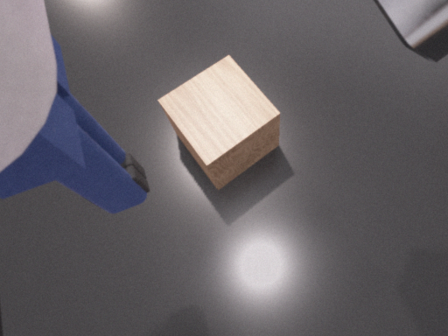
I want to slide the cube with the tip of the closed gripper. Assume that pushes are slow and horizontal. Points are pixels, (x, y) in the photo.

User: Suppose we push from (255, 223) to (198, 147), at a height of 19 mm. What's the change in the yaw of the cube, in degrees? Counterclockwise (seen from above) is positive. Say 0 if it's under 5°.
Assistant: -40
